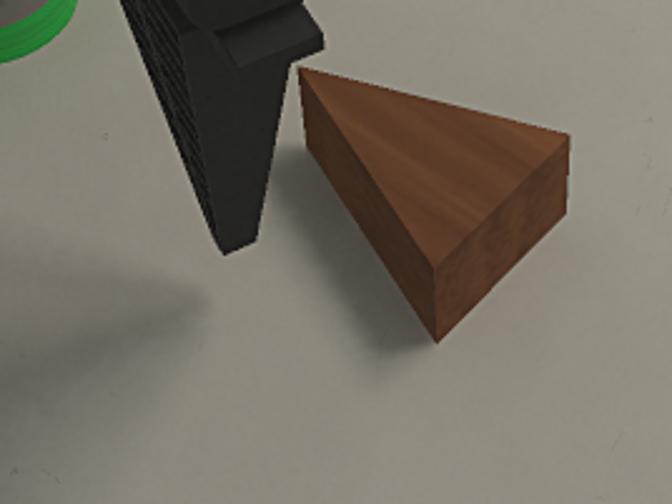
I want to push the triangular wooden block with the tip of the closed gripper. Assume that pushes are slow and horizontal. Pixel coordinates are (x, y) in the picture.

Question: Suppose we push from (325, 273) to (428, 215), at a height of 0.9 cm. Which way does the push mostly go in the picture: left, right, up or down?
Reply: right

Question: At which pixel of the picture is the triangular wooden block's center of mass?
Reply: (434, 193)

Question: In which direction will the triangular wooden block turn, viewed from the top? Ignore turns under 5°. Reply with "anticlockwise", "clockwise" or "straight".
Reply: straight
